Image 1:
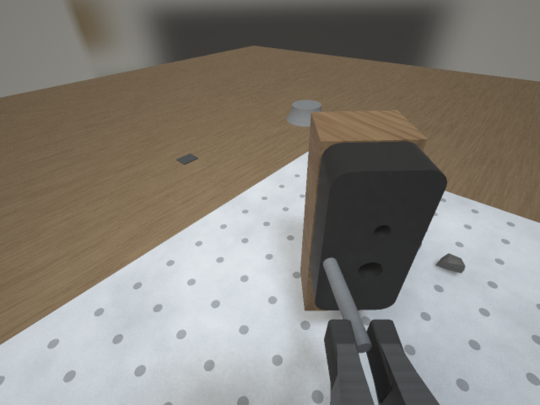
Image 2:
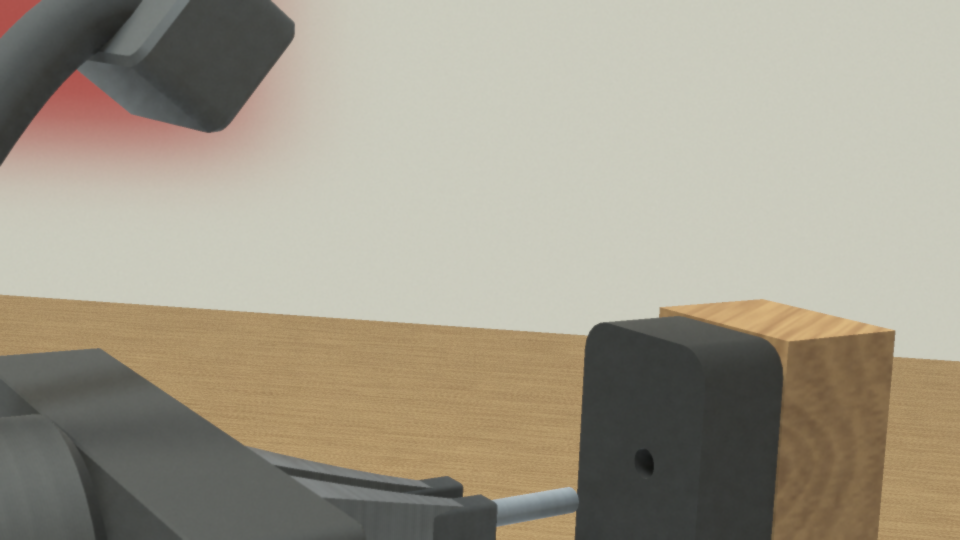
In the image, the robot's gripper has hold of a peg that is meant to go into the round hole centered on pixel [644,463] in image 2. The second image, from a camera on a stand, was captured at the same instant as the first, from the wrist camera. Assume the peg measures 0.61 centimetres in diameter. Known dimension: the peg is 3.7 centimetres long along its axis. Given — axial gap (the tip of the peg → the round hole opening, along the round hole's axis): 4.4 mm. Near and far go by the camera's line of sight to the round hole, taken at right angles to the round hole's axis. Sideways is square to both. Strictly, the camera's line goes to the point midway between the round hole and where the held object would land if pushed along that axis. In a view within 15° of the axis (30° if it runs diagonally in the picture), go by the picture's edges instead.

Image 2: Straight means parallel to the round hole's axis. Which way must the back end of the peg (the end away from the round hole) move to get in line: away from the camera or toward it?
Away from the camera
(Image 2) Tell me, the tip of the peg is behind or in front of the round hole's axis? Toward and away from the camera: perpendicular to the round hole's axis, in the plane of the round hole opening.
behind
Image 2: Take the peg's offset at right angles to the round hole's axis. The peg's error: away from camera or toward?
Away from the camera.
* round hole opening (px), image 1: (382, 231)
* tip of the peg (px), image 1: (329, 262)
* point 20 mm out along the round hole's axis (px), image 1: (400, 270)
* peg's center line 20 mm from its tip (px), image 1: (345, 302)
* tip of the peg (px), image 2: (569, 500)
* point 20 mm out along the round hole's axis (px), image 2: (572, 474)
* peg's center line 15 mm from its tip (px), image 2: (522, 508)
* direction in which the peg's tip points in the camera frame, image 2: [0.77, -0.03, 0.64]
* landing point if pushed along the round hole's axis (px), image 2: (584, 497)
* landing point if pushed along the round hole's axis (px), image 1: (328, 255)
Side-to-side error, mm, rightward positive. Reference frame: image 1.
-24.6 mm
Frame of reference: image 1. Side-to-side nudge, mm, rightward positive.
24.6 mm
